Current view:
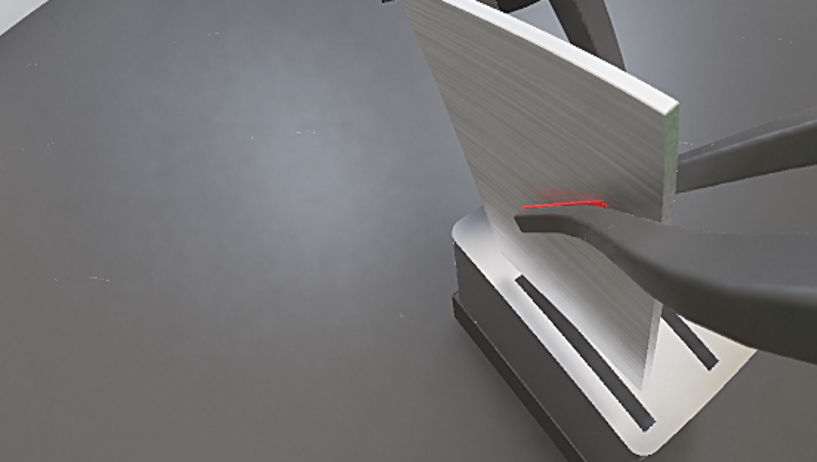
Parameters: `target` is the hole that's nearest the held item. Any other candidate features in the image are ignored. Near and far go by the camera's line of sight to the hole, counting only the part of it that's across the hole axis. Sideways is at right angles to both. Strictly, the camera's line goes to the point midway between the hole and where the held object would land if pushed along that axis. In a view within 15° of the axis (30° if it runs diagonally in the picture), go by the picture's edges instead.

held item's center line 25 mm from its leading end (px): (562, 270)
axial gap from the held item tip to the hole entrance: 14.4 mm
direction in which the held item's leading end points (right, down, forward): [0.38, 0.55, 0.74]
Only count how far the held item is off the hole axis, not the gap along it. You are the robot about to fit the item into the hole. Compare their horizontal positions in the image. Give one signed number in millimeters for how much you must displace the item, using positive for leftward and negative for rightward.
-7.8 mm
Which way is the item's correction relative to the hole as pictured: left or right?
Right
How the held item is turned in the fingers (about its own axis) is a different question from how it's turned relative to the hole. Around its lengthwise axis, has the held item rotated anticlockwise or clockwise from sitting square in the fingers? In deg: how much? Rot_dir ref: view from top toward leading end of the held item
anticlockwise, 0.2°
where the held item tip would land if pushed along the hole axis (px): (563, 333)
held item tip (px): (570, 314)
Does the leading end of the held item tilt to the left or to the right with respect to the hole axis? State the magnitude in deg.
right, 12.4°
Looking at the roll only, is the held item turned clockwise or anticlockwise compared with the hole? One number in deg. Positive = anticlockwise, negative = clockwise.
0.8
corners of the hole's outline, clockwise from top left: (514, 279), (526, 270), (656, 421), (644, 432)
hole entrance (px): (584, 348)
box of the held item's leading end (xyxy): [501, 248, 648, 392]
